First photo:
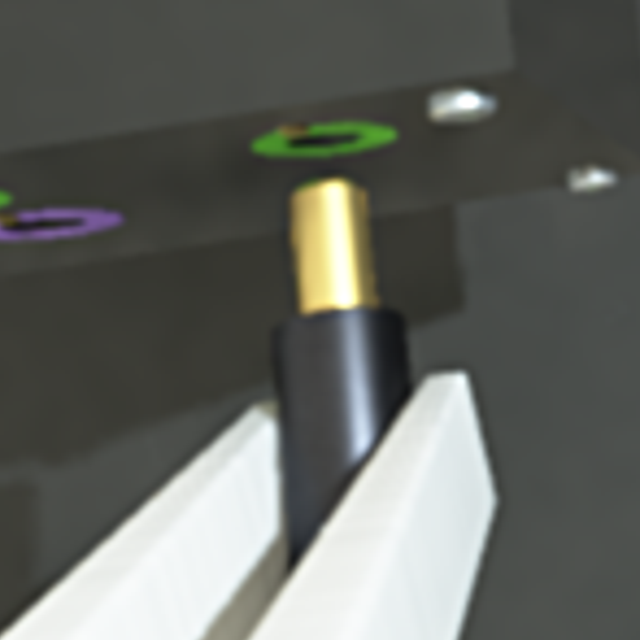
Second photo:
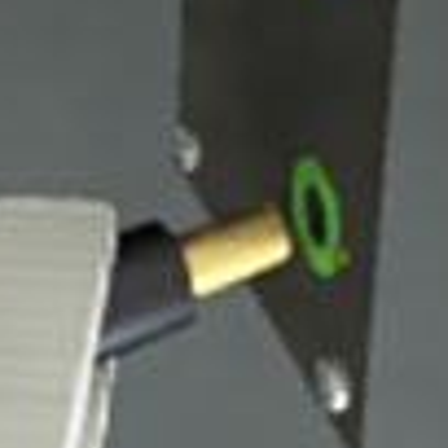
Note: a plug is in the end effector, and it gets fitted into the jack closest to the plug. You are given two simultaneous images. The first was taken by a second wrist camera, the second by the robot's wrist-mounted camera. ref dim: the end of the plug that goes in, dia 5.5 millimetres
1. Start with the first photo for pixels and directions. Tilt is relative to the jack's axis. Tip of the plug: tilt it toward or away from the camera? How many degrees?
Toward, 11°
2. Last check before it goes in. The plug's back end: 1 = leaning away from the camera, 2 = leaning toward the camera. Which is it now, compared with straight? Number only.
2
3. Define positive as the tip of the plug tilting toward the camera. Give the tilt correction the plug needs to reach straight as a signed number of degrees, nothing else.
11
